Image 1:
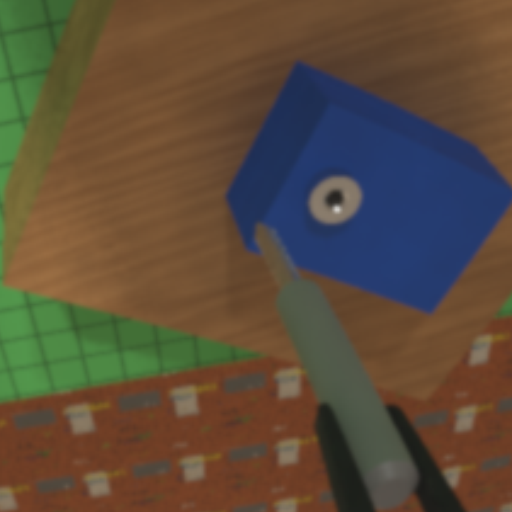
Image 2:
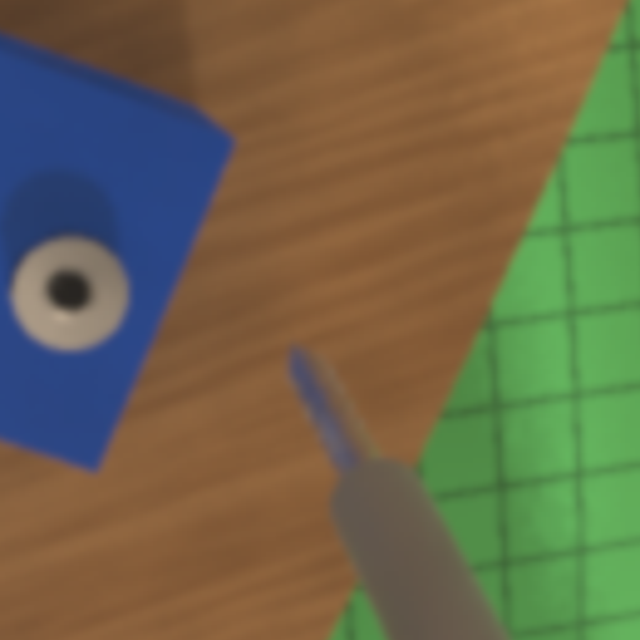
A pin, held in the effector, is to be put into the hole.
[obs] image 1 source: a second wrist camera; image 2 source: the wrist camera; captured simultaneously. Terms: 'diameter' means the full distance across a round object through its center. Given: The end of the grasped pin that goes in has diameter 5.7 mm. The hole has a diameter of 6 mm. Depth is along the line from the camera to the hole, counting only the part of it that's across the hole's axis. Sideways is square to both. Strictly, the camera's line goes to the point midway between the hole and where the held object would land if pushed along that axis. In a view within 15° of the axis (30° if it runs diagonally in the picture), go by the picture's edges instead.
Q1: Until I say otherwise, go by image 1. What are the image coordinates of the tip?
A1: [258, 223]

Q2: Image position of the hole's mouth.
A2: [335, 200]

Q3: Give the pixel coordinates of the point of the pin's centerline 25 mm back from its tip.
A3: [281, 266]

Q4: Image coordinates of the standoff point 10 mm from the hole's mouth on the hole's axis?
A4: [346, 218]

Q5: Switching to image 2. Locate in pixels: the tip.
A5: [293, 344]

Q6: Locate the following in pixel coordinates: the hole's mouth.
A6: [70, 294]

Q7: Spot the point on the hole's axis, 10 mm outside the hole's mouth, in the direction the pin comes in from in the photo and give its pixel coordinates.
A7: [77, 313]

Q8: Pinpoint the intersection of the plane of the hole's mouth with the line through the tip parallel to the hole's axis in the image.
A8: [268, 312]

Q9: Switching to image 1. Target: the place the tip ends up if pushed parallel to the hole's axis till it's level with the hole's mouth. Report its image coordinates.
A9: [244, 192]

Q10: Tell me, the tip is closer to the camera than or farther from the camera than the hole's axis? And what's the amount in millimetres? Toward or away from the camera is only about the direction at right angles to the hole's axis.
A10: 16.7 mm closer

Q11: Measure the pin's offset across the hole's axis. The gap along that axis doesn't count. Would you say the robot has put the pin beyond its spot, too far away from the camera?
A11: No

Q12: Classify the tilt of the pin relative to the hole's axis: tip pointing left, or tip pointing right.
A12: left

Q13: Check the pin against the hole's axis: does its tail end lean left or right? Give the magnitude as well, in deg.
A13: 3.1° right

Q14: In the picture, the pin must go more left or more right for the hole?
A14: More right

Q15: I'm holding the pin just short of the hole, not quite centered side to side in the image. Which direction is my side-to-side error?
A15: Leftward.

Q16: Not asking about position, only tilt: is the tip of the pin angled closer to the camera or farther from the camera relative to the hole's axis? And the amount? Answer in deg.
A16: 7.5° farther

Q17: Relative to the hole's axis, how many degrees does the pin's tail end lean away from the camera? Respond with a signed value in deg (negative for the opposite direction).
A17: -7.5

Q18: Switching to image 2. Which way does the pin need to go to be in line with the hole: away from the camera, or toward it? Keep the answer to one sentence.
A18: It needs to go toward the camera.

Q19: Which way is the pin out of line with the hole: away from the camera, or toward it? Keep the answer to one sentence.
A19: It is out of line away from the camera.
